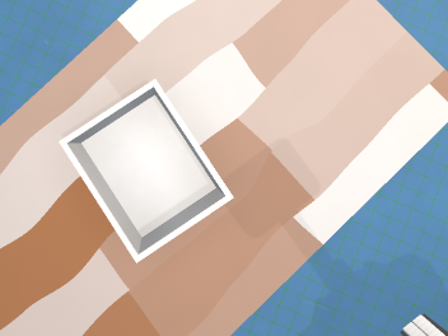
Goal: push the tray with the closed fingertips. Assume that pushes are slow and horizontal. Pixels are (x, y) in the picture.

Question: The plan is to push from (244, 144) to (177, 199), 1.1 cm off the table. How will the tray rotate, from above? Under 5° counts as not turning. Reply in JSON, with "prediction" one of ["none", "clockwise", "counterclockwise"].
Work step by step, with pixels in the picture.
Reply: In the picture, it goes mostly left.
The center of mass is at (147, 166).
The push's line passes below the center of mass.
Pushing left, below the center of mass, turns it clockwise.
Answer: {"prediction": "clockwise"}
